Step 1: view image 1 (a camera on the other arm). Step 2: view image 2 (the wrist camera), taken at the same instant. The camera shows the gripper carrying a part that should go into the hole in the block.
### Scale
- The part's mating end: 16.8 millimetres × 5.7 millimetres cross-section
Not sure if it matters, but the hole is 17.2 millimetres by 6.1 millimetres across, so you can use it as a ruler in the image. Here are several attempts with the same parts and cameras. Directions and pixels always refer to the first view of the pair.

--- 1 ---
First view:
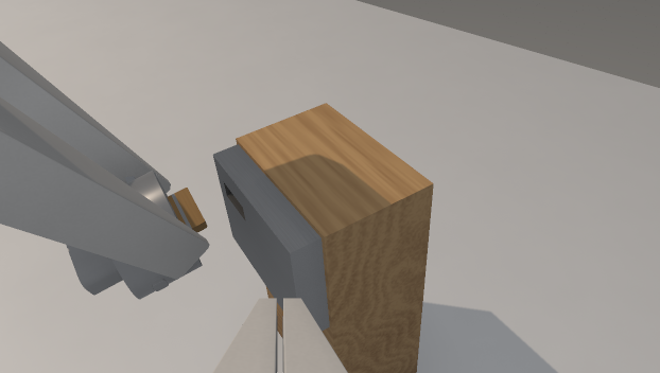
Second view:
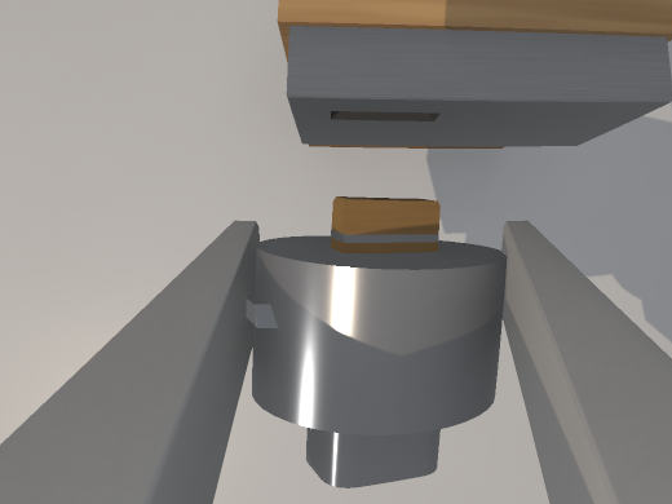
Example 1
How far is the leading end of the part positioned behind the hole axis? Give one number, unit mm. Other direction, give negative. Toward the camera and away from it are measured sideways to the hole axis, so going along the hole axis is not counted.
-3.6
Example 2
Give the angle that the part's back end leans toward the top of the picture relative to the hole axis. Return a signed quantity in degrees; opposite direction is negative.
-4
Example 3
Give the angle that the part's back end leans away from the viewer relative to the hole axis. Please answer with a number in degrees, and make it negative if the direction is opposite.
7
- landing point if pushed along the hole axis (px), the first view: (232, 191)
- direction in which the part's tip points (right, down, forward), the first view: [0.87, -0.45, 0.20]
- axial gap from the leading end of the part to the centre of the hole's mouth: 14.8 mm

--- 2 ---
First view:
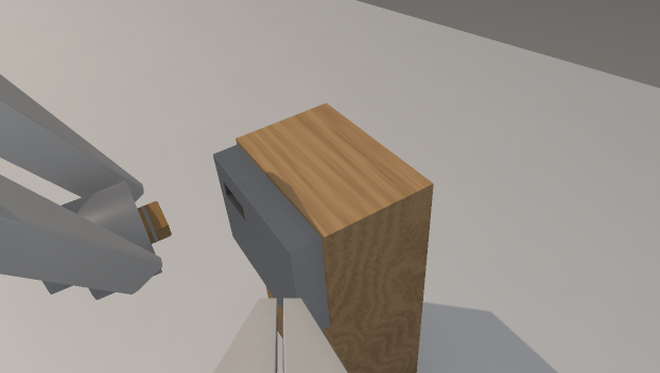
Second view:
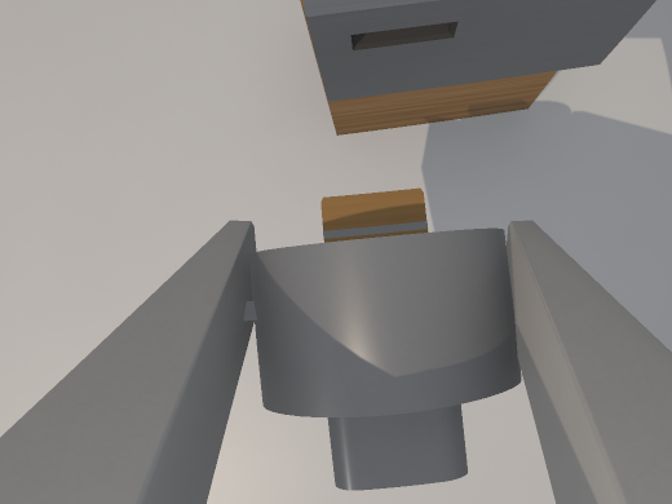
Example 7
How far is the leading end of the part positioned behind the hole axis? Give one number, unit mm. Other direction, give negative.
7.9
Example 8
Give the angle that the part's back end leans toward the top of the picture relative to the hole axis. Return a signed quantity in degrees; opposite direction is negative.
1
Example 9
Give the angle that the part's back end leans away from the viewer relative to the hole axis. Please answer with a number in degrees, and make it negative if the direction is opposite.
2
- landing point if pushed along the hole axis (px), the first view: (225, 191)
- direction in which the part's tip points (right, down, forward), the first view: [0.89, -0.35, 0.29]
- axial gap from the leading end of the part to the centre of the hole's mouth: 26.9 mm

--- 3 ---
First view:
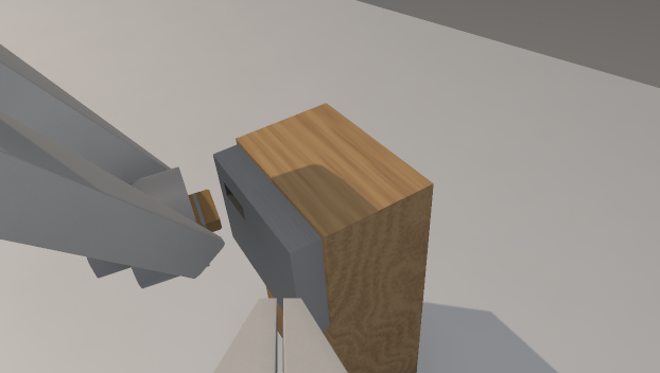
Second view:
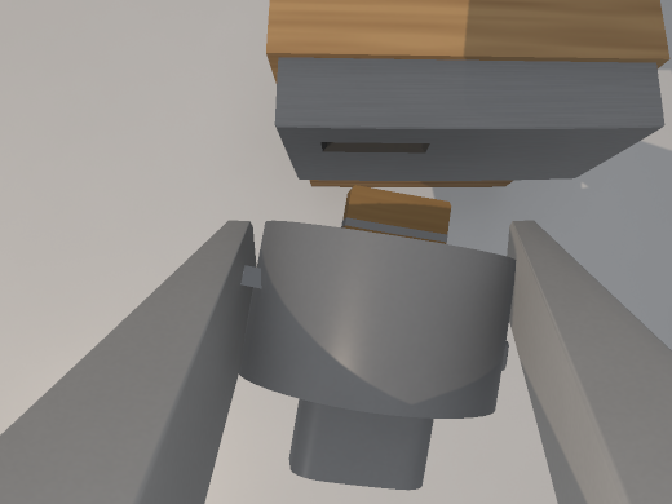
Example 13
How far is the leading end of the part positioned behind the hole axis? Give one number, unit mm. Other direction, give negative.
-5.7
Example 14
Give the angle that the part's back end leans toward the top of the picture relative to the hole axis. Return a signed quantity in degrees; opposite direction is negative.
6
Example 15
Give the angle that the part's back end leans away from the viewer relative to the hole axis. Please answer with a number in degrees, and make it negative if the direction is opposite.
7
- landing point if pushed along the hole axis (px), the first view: (236, 199)
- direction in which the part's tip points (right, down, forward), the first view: [0.94, -0.29, 0.20]
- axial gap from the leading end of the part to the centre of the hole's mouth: 9.1 mm
